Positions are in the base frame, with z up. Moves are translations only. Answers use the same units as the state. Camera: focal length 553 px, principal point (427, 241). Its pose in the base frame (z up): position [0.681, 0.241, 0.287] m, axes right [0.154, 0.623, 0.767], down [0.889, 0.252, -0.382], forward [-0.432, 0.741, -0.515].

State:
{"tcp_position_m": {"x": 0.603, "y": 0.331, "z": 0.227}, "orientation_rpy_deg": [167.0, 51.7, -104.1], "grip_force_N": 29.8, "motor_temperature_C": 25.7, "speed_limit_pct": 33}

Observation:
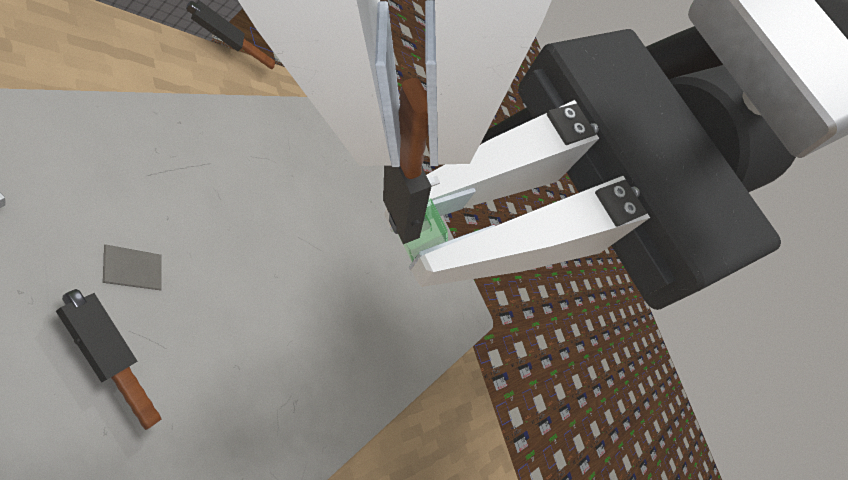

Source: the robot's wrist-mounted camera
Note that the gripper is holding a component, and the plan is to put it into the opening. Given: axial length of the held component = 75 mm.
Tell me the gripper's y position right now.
0.331 m
